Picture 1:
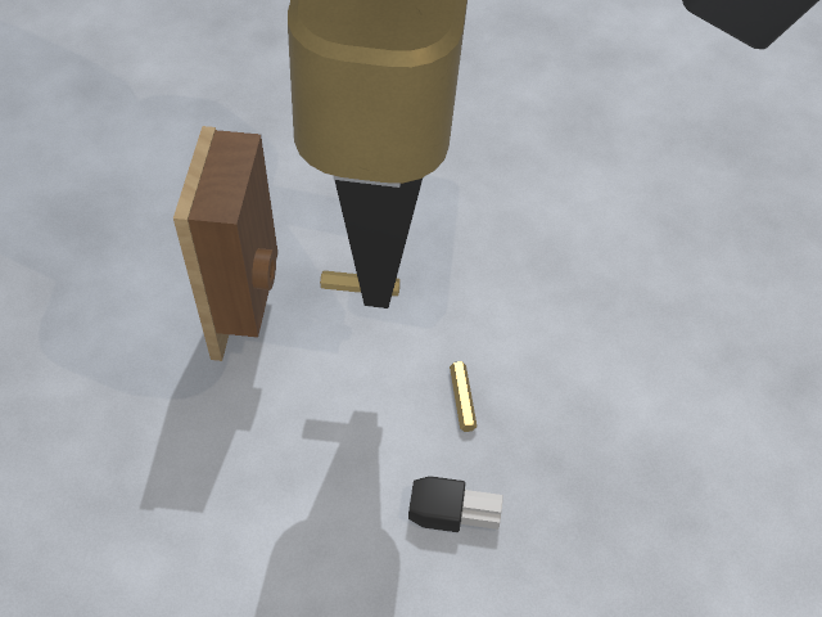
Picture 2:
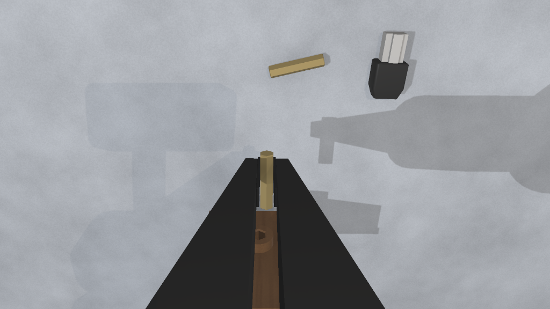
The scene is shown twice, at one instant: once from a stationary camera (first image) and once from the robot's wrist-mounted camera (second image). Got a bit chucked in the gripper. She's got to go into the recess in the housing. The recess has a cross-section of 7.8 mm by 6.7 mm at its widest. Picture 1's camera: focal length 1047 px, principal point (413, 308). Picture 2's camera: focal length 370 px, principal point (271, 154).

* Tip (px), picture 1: (321, 279)
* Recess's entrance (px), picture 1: (272, 270)
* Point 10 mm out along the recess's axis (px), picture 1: (296, 272)
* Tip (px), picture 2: (266, 206)
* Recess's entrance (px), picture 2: (258, 234)
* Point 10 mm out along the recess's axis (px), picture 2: (258, 219)
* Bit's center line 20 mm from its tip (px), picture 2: (266, 172)
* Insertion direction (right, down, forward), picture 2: [-0.01, 0.89, 0.46]
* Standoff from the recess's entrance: 20.7 mm
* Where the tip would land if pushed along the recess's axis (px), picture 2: (266, 237)
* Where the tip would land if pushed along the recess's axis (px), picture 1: (269, 274)
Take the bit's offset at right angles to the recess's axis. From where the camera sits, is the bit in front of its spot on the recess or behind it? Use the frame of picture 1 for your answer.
in front
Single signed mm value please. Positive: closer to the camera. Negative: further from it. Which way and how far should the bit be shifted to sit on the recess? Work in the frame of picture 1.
-4.8
